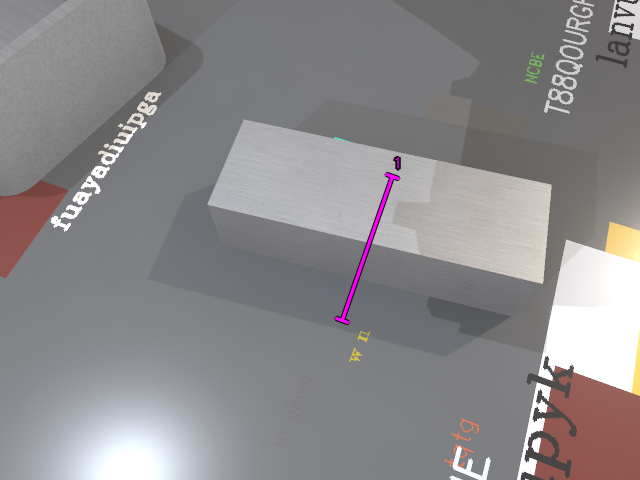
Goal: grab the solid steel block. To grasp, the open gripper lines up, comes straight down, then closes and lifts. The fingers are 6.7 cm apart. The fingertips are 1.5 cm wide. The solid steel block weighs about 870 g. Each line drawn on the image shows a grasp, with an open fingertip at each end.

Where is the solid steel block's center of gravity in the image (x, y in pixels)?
(376, 217)
